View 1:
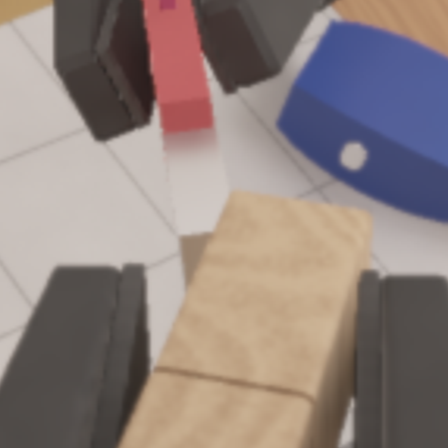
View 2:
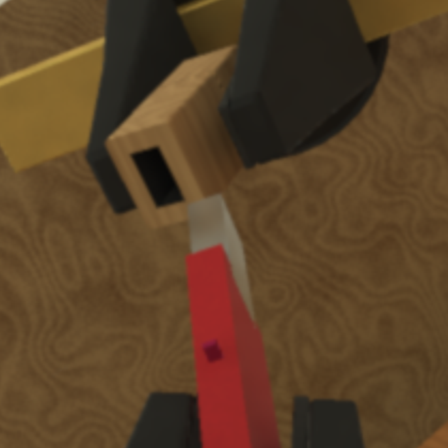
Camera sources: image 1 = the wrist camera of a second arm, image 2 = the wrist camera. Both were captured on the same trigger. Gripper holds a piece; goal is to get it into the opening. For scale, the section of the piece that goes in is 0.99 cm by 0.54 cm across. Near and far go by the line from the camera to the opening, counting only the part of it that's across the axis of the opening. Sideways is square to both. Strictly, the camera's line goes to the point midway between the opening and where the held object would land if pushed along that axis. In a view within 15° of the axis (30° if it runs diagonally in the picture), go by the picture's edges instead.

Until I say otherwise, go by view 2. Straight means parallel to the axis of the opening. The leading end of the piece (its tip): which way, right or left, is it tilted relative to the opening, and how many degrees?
Left, 20°
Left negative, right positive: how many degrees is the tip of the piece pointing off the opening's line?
-20°
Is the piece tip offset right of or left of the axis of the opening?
right
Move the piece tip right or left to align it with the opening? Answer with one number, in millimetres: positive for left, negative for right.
+11.4
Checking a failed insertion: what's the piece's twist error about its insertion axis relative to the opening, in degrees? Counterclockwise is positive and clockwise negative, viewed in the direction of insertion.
-6°
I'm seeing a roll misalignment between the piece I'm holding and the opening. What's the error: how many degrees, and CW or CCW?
6° CW
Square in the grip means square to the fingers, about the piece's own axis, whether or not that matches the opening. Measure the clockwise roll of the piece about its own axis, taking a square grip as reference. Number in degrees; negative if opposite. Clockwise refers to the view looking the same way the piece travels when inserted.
-19
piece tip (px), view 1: [212, 275]
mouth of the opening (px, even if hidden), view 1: [299, 275]
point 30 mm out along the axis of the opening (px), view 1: [370, 75]
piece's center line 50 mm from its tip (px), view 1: [172, 51]
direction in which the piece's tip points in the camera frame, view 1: [0.15, 0.43, -0.89]
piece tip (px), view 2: [214, 223]
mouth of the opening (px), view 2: [157, 177]
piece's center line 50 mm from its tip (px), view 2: [244, 443]
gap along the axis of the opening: 6.0 mm
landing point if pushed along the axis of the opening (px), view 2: [227, 204]
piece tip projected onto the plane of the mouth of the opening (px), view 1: [193, 320]
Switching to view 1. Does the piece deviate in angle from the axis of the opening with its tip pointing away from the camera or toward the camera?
toward
